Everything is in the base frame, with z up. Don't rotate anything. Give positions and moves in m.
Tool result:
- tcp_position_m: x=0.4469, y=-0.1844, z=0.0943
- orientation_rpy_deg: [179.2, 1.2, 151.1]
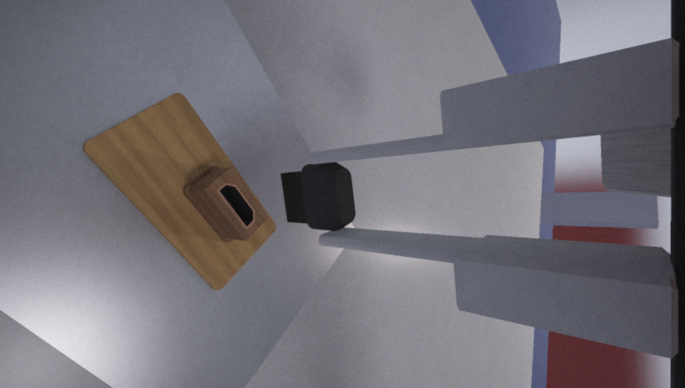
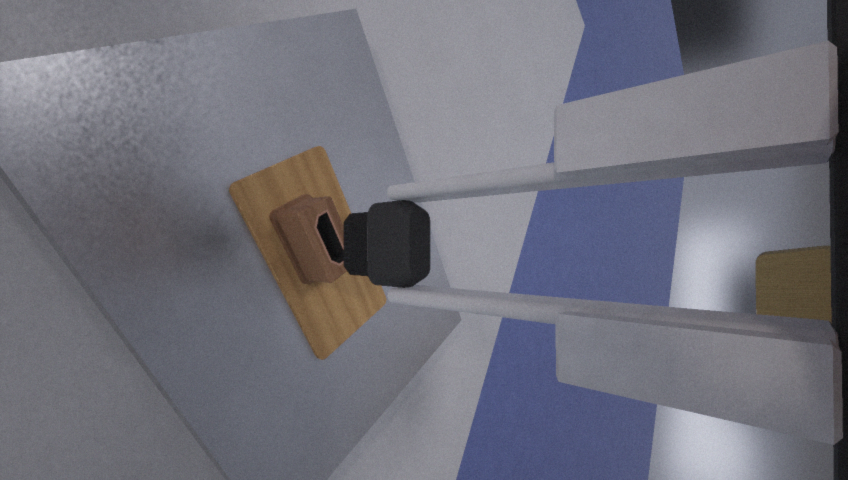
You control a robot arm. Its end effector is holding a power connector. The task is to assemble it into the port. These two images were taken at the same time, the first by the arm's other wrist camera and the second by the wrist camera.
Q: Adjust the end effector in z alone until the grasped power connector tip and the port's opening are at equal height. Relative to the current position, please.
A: x=0.0000, y=0.0000, z=-0.0282
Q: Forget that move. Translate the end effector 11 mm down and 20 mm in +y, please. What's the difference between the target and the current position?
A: x=0.0000, y=0.0200, z=-0.0110
